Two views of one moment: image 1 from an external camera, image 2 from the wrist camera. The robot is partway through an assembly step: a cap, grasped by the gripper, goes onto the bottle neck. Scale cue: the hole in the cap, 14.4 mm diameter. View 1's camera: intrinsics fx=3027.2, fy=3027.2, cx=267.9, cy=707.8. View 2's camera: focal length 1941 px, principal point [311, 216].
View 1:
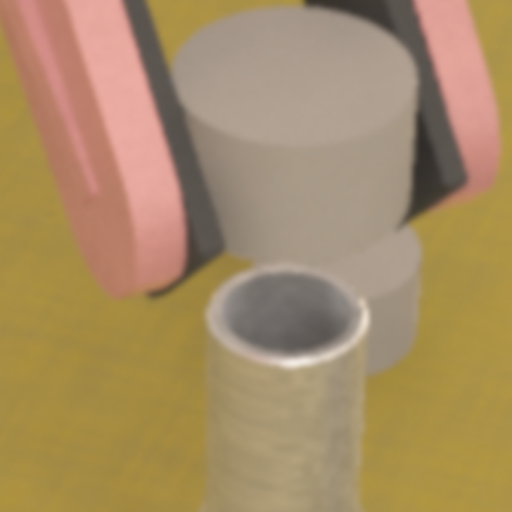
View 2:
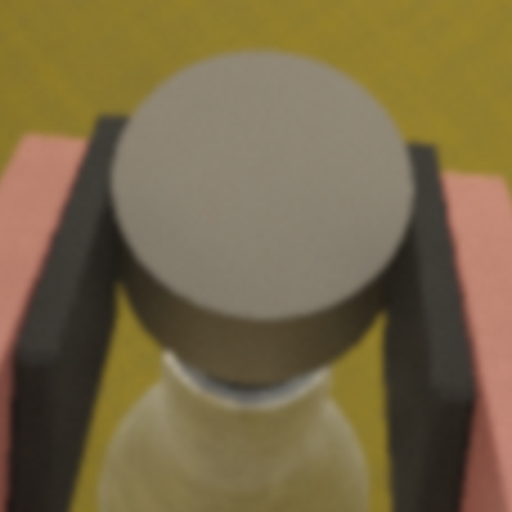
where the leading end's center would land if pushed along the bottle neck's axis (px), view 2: [250, 323]
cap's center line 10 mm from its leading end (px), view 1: [293, 90]
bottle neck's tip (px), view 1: [287, 311]
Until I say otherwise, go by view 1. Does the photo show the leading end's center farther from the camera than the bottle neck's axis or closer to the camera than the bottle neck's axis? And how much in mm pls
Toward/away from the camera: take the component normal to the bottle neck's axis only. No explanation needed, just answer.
0 mm
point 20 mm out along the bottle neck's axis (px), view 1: [293, 110]
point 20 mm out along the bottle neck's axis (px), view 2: [261, 204]
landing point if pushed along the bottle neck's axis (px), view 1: [287, 311]
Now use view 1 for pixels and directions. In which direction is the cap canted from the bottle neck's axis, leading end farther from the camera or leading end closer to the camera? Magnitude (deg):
0 deg
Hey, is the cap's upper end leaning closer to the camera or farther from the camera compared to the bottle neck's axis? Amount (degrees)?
0 deg
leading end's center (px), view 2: [256, 256]
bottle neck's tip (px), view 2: [250, 323]
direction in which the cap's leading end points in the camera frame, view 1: [-0.02, 0.70, 0.71]
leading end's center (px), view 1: [290, 194]
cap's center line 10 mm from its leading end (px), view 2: [262, 190]
